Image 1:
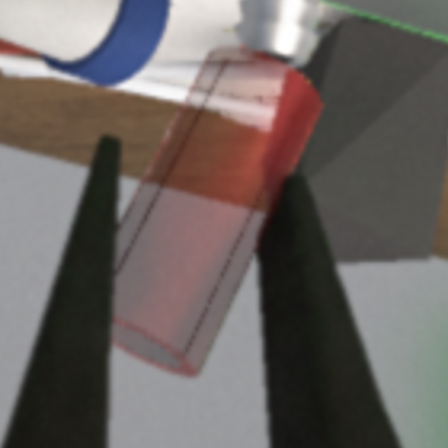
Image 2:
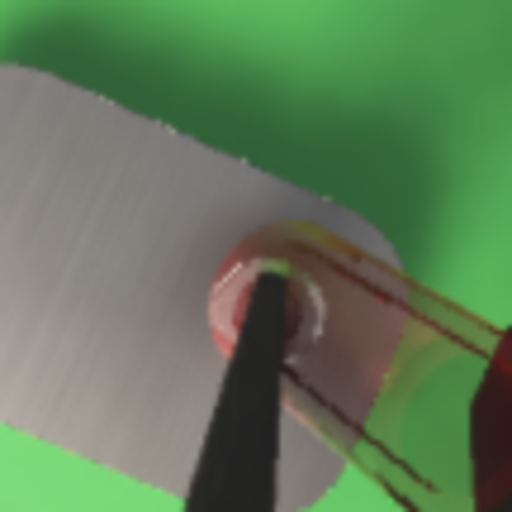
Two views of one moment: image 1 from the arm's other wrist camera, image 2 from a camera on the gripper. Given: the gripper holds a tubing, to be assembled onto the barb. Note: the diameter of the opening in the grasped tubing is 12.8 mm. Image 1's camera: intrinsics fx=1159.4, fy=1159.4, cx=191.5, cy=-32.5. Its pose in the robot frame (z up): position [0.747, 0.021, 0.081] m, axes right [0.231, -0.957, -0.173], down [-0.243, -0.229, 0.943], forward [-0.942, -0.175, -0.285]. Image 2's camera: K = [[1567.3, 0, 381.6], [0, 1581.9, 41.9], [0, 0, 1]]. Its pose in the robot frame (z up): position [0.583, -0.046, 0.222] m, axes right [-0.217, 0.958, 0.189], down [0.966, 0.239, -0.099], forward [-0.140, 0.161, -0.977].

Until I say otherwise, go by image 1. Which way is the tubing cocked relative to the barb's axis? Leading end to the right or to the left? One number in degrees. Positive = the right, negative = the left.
15.5
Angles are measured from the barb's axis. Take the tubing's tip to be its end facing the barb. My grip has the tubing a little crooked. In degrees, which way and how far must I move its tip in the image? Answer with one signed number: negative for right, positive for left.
15.5°
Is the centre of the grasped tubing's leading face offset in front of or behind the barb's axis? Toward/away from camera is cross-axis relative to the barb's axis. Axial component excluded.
behind
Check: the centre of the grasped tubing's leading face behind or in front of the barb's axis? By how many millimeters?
behind, 2.3 mm
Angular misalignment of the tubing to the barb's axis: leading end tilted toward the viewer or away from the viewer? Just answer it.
away
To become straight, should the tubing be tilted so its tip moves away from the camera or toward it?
It should be tilted so its tip moves toward the camera.
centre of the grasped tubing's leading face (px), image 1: (264, 81)
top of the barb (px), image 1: (272, 57)
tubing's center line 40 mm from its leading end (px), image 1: (138, 337)
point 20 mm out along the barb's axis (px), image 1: (250, 197)
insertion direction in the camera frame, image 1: [0.17, -0.94, 0.29]
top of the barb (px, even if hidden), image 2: (275, 316)
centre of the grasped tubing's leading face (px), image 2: (283, 297)
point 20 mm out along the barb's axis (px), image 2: (299, 331)
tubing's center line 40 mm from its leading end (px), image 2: (460, 422)
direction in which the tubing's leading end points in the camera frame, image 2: [-0.45, -0.13, 0.88]
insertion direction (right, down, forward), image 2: [-0.19, 0.10, 0.98]
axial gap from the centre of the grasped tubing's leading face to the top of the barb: 3.2 mm
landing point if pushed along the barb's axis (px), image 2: (279, 296)
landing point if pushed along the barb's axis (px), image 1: (267, 60)
